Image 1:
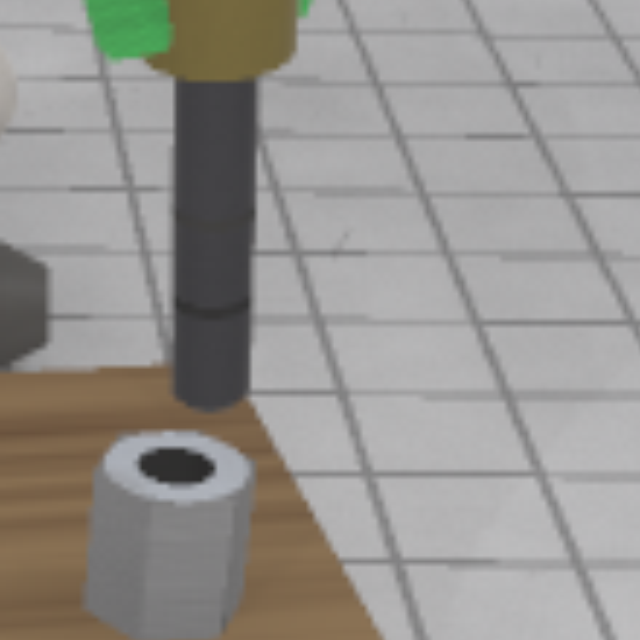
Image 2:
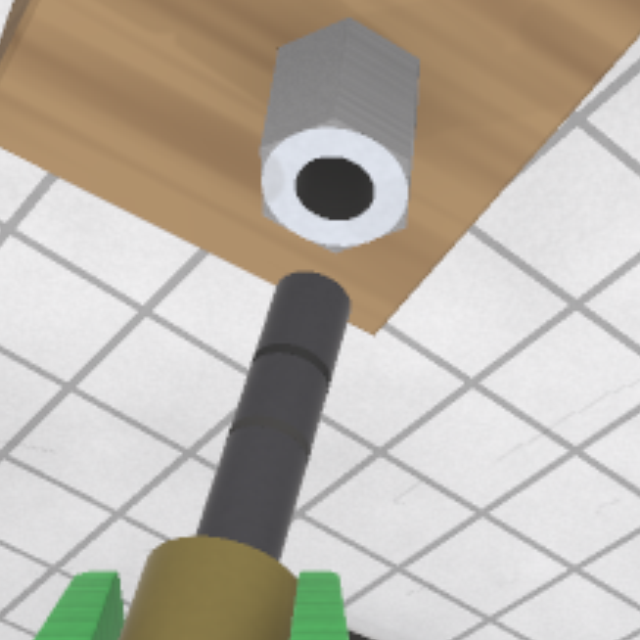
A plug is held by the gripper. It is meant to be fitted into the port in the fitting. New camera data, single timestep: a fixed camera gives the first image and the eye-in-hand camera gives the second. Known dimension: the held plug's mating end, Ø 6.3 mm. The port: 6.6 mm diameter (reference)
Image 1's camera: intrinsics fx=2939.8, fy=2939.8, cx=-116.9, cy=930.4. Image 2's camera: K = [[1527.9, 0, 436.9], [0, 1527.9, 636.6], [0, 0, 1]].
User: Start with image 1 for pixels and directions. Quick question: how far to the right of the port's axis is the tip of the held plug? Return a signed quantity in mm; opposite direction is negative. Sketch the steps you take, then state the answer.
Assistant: Leading end at [210, 397], port at [176, 466]
Gap along the axis ≈ 8.2 mm
Pushed straight in, it lands at [201, 487]
Its miss has a component of 27.4 px to the right
Scale that way ≈ 12.15 px/mm
Offset = 27.4 / 12.15 = 2.3 mm
Answer: 2.3

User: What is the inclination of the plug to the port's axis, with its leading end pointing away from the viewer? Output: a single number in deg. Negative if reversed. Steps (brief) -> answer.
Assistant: Leading end at [210, 397]
30 mm back along its center line: [217, 45]
If it were straight, that would be at [247, 32]
The difference has a component of 13.3 px toward the viewer
At about 4.87 px/mm, that's 13.3 / 4.87 = 2.7 mm
Its rear end leans asin(2.7 / 30) = 5° that way, so its leading end points away from the viewer
Answer: 5

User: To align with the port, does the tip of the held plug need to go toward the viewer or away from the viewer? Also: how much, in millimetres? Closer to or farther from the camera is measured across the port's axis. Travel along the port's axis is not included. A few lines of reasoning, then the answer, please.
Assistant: Image 1: leading end at [210, 397], port at [176, 466]
Image 2: leading end at [315, 293], port at [334, 188]
Let g be the gap along the axis, d the offset away from image 1's camera, and s the offset to the right in image 1
s ≈ 2.3 mm
In image 1 it looks 5.7 mm out along the axis: 0.88 g + 0.47 d = 5.7
In image 2 it looks 8.3 mm out along the axis: 0.64 g - 0.58 d + 0.5 s = 8.3
Solving: g = 8.2 mm, d = -3.3 mm
Answer: 3.3 mm away

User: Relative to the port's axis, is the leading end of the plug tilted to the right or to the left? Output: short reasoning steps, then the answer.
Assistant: Leading end at [210, 397]
30 mm back along its center line: [217, 45]
If it were straight, that would be at [247, 32]
The difference has a component of 28.6 px to the left
At about 13.58 px/mm, that's 28.6 / 13.58 = 2.1 mm
Its rear end leans asin(2.1 / 30) = 4° that way, so its leading end points to the right
Answer: right
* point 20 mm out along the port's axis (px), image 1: [197, 241]
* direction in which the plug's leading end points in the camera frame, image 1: [0.06, 0.74, 0.67]
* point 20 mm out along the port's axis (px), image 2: [310, 365]
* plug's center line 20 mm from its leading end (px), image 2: [258, 480]
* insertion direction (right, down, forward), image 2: [0.05, -0.83, 0.56]
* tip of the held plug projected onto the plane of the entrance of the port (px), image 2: [324, 225]
